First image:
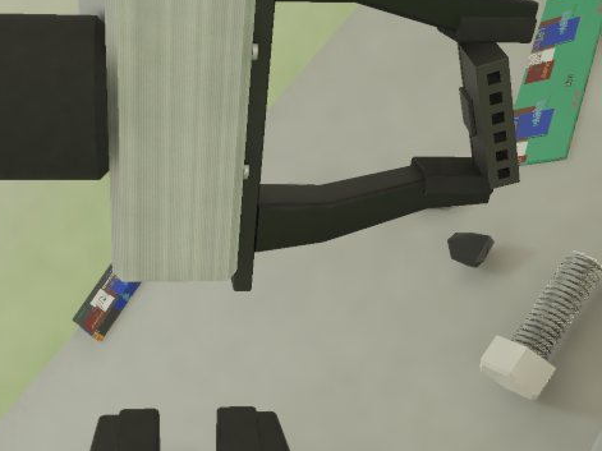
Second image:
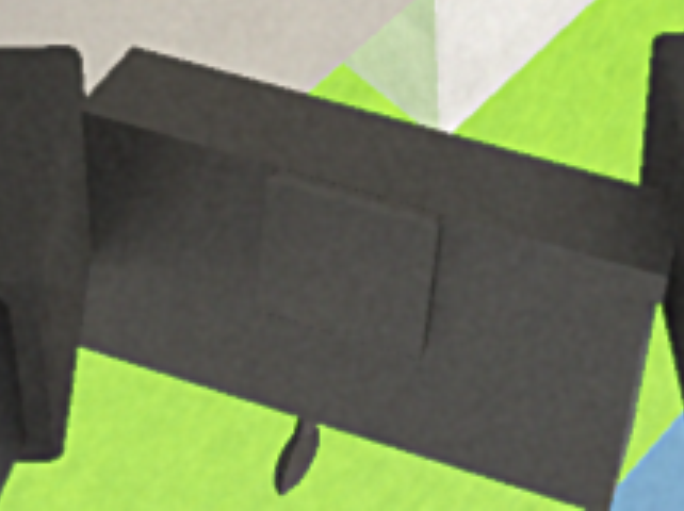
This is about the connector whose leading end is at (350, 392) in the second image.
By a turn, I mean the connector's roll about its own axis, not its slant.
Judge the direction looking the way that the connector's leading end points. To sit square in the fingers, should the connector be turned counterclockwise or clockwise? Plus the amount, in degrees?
counterclockwise, 20 degrees

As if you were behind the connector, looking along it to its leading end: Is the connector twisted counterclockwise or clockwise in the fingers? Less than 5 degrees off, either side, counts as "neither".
clockwise
